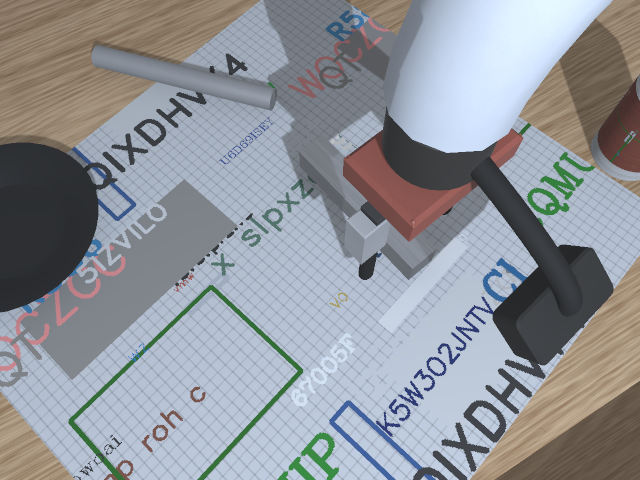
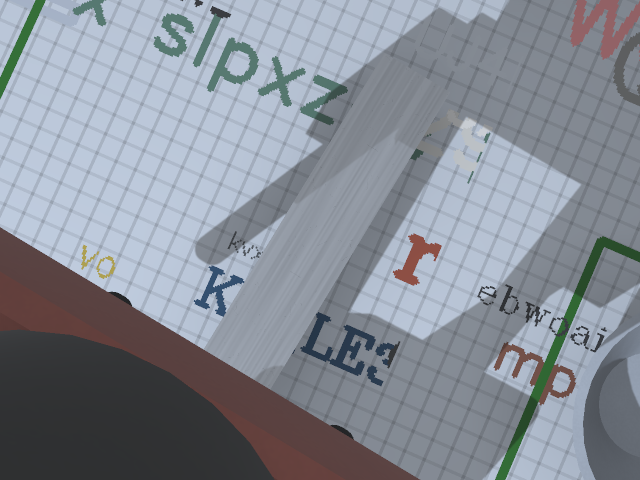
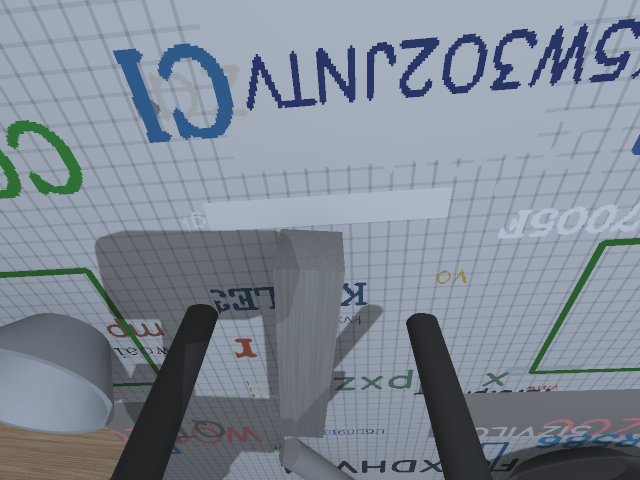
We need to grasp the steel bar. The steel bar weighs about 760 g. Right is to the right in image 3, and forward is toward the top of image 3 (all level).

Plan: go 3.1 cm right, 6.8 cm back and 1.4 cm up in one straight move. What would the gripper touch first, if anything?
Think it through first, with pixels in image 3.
Path of the gripper's tip: (312, 314) to (376, 428)
Height above the table: 2.9 cm to 4.3 cm
Nothing is in the way.
Answer: Nothing
